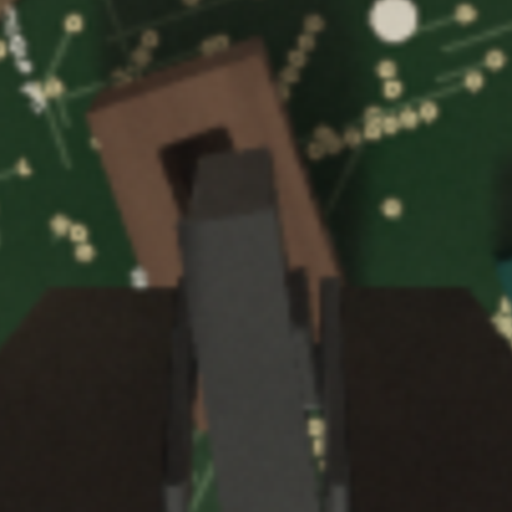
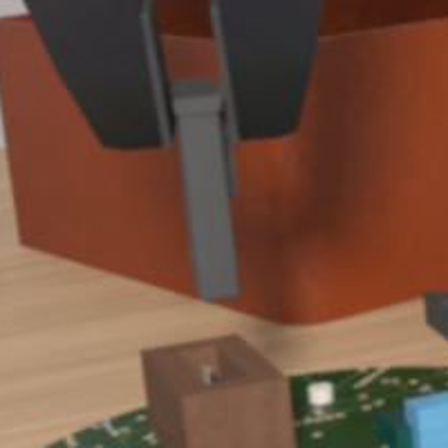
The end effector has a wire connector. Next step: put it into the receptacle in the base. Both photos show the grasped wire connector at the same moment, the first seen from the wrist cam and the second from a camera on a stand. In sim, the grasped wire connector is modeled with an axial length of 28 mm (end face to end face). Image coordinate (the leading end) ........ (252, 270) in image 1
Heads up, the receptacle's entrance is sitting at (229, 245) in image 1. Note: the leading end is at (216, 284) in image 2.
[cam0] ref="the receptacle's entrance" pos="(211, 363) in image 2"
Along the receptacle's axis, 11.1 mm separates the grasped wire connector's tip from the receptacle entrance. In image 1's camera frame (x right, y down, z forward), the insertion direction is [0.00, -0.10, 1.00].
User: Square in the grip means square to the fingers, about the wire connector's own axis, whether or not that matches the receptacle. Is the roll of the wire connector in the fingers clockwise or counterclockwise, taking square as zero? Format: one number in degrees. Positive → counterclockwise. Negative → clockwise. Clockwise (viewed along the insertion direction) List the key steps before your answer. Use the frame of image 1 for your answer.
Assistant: Across its leading end, its midline runs from (215, 275) to (289, 264)
Square in the fingers, that would run from (215, 270) to (289, 270)
So it's rolled about 9° counterclockwise
So: +9
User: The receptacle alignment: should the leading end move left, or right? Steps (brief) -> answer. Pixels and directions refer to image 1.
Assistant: Leading end at (252, 270), receptacle at (229, 245)
Gap along the axis ≈ 11.1 mm
Pushed straight in, it lands at (253, 237)
Its miss has a component of 24.1 px right
Scale that way ≈ 12.6 px/mm
Offset = 24.1 / 12.6 = 1.9 mm
So: Left
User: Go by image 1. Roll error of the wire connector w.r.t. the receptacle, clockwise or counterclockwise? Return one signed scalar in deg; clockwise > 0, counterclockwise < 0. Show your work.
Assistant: Across its leading end, its midline runs from (215, 275) to (289, 264)
Matched to the receptacle, that would run from (217, 282) to (287, 258)
So it's rolled about 10° clockwise
So: +10
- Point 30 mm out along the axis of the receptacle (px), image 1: (221, 347)
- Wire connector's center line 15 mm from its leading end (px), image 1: (250, 322)
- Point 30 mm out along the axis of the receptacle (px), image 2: (185, 152)
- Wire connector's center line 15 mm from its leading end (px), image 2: (203, 178)
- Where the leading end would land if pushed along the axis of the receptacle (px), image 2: (225, 361)
